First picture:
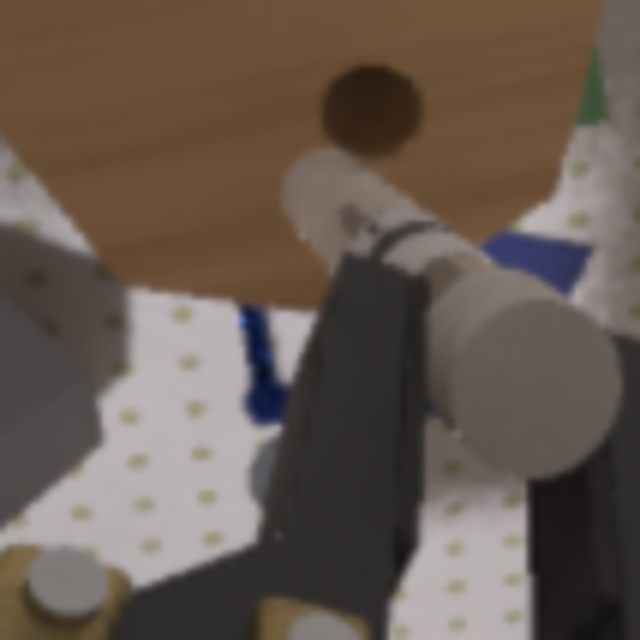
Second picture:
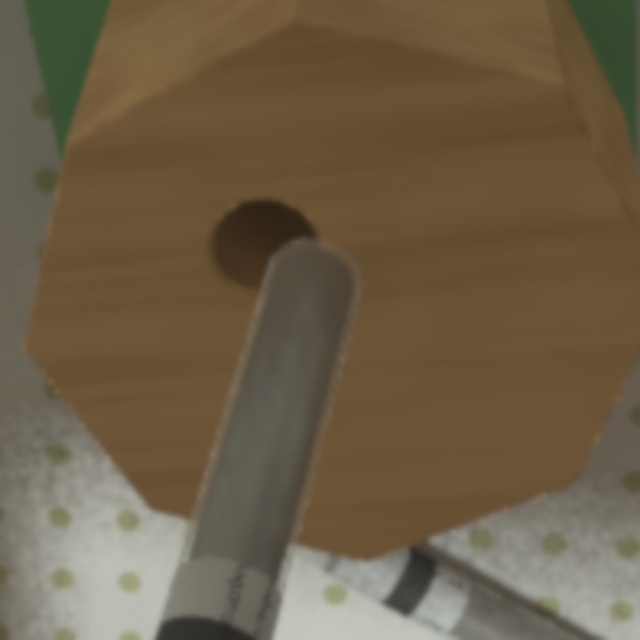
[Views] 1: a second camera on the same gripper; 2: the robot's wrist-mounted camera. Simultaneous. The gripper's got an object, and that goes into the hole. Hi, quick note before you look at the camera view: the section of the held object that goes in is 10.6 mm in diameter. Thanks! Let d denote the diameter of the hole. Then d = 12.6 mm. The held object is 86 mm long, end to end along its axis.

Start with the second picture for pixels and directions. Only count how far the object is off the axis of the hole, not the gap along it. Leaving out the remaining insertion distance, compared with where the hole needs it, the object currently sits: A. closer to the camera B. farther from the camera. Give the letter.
A
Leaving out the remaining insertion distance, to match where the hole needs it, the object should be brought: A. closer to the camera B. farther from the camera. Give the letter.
B
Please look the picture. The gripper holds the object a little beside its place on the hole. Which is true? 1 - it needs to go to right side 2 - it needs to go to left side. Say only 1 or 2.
2
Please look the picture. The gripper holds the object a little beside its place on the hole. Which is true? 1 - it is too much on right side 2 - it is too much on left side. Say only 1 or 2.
1
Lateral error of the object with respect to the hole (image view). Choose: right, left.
Right
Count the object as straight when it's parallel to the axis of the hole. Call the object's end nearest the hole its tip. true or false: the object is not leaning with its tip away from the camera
true
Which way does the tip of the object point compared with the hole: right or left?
Right
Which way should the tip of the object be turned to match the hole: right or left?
Left
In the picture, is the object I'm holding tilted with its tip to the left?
No
